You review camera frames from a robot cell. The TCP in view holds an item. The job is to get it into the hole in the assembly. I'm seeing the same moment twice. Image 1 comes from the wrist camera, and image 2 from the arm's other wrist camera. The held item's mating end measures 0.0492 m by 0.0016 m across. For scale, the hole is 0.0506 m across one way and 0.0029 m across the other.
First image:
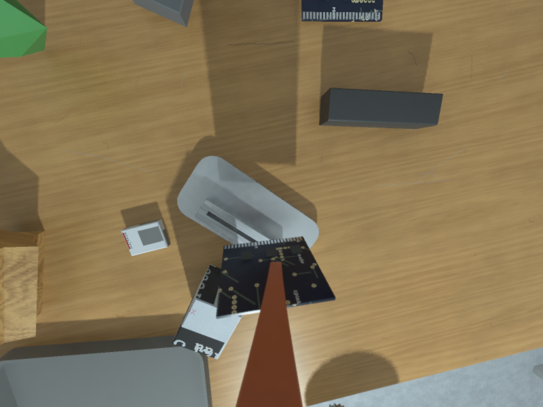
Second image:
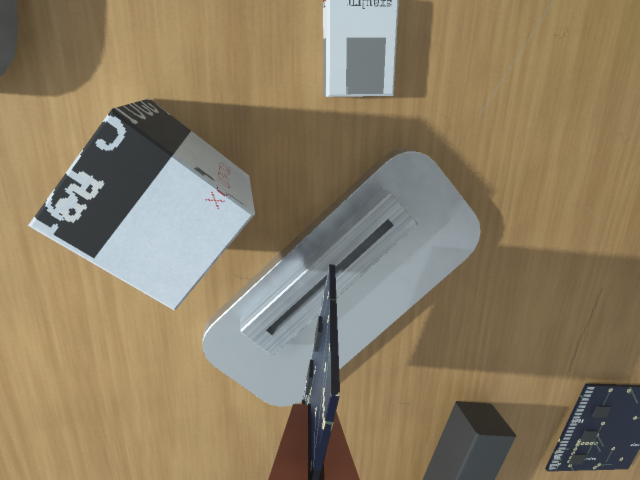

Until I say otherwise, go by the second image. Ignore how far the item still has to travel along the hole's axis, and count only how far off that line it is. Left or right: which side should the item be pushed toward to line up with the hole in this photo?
right

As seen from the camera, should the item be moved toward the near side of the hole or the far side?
near

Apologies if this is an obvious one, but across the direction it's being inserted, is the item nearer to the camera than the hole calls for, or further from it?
further

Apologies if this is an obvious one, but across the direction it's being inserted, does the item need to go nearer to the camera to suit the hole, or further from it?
nearer

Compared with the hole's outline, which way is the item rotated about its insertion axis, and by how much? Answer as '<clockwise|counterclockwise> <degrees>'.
counterclockwise 38

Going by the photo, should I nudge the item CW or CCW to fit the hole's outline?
Nudge it 38° CW.

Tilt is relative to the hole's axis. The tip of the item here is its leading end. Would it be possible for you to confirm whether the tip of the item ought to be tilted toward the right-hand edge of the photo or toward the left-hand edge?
It ought to be tilted toward the left-hand edge.

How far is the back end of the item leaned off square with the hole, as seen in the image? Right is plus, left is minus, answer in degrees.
-12°

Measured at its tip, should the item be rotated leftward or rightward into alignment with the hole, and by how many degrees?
Leftward, 12°
